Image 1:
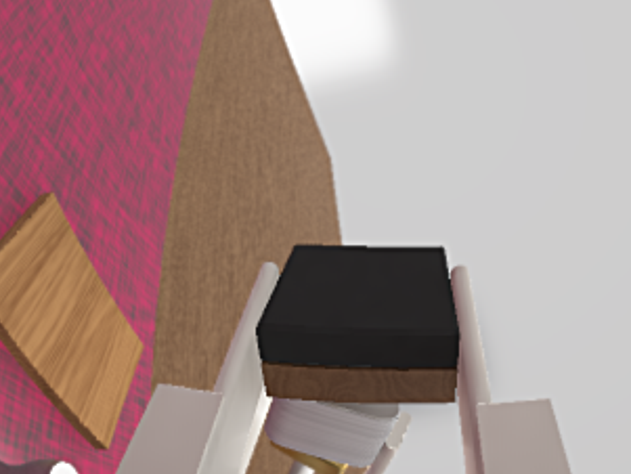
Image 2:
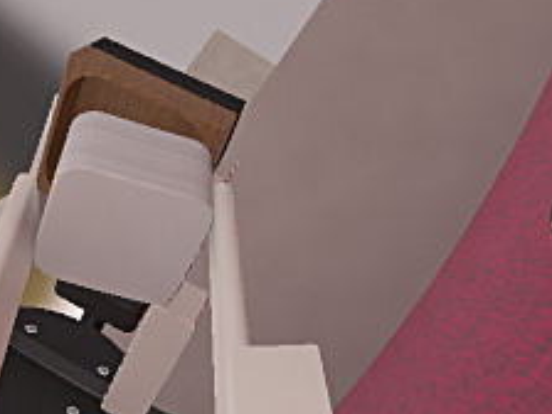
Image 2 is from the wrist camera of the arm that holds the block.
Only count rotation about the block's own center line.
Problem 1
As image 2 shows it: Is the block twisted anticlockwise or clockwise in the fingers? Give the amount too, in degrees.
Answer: Clockwise, 17°
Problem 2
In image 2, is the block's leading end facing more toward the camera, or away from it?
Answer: Away
